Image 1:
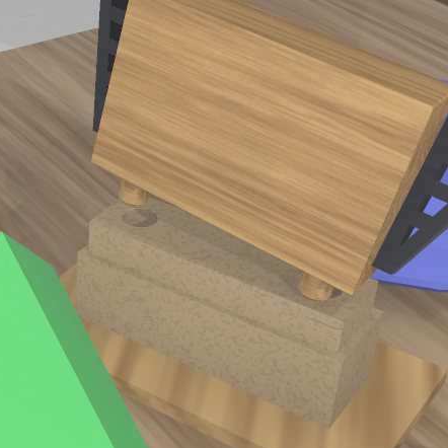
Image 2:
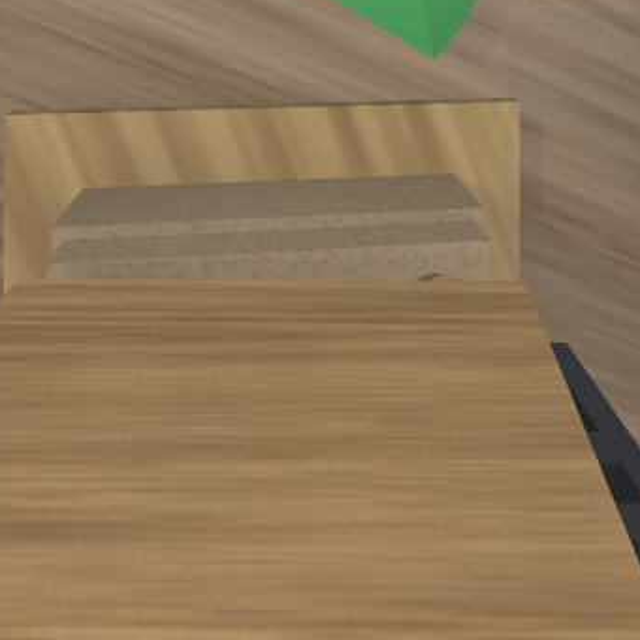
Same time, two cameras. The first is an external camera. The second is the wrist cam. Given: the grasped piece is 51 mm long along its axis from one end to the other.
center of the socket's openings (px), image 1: (226, 250)
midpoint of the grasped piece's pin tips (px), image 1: (218, 243)
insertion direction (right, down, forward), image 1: [0.04, 0.81, 0.59]
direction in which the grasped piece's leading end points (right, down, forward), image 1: [-0.15, 0.80, 0.58]
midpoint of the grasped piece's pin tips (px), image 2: (279, 296)
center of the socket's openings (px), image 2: (277, 312)
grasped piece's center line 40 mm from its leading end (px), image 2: (223, 571)
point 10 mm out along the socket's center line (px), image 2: (279, 348)
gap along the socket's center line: 4.1 mm
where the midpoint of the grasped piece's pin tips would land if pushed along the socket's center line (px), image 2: (278, 283)
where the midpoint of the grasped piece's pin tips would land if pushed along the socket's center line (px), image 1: (217, 258)

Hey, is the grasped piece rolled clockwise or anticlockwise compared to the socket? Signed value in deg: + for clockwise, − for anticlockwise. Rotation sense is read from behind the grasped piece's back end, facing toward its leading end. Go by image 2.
-0.4

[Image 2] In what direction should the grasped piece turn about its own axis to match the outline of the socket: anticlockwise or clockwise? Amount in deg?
clockwise, 0.4°

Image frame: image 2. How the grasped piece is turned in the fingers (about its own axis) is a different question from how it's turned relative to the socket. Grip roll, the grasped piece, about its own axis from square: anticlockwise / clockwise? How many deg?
clockwise, 0.7°

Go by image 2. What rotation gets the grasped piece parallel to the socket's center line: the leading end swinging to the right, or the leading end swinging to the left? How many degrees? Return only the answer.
left, 8.4°

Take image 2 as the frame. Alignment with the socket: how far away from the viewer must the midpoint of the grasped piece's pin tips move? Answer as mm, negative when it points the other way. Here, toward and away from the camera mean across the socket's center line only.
4.2

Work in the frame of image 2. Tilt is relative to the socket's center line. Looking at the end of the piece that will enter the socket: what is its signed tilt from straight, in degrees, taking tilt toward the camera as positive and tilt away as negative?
6.9°

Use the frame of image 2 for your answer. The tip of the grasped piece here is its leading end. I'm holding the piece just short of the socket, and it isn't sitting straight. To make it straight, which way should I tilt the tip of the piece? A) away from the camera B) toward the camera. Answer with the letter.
A
